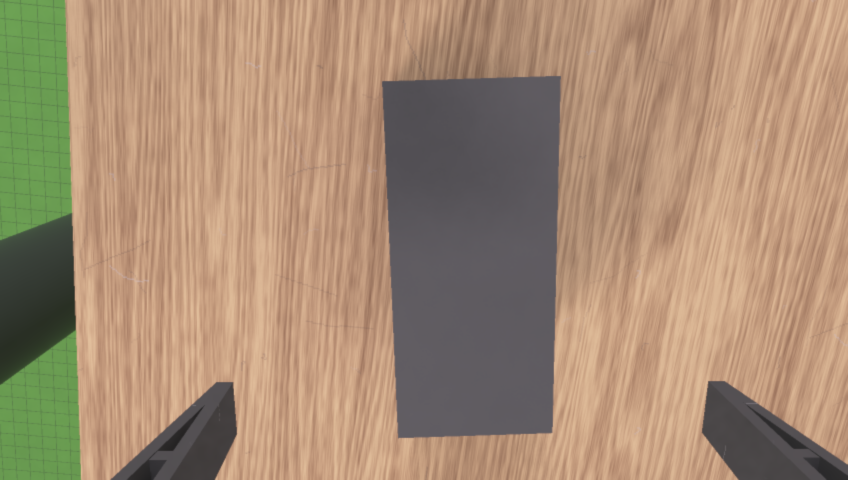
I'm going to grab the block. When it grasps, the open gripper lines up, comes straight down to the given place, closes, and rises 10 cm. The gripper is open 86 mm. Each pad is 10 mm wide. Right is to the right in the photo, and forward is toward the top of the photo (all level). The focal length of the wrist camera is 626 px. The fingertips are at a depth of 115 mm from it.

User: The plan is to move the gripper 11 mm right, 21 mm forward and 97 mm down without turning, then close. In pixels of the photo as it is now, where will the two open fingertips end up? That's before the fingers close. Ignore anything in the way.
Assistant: [348, 199] and [612, 199]

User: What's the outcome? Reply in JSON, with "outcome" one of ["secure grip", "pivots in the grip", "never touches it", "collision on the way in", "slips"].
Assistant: {"outcome": "never touches it"}

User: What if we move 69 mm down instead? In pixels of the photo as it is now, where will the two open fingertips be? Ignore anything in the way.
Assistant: [302, 288] and [599, 287]
